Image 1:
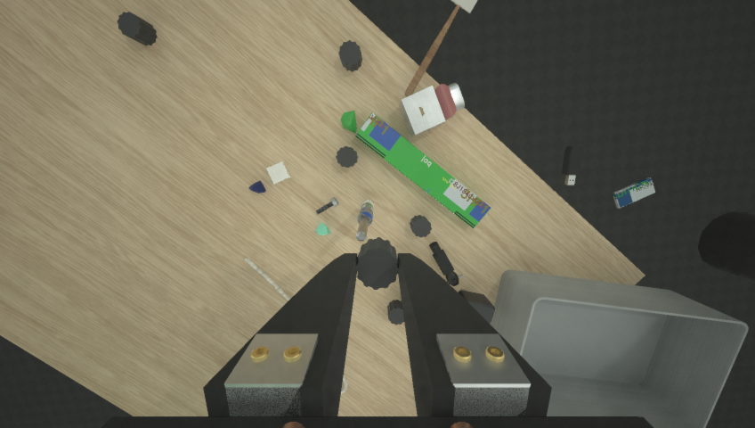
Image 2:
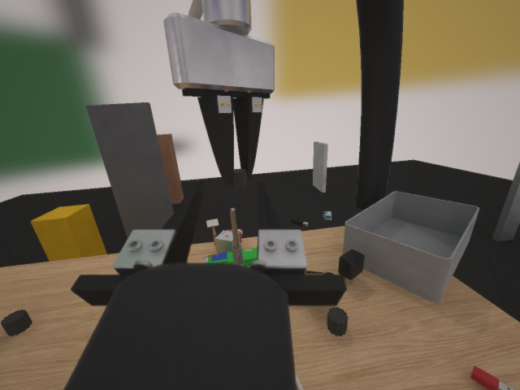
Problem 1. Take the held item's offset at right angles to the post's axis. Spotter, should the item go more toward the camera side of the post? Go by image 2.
Yes
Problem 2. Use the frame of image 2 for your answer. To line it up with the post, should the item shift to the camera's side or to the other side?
the camera's side
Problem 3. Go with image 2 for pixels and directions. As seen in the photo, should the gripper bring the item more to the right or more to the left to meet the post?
It should bring it more to the left.
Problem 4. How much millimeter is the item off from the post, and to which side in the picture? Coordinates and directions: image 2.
12 mm to the right
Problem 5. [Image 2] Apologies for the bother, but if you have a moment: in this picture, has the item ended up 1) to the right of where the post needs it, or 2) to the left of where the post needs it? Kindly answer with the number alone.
1
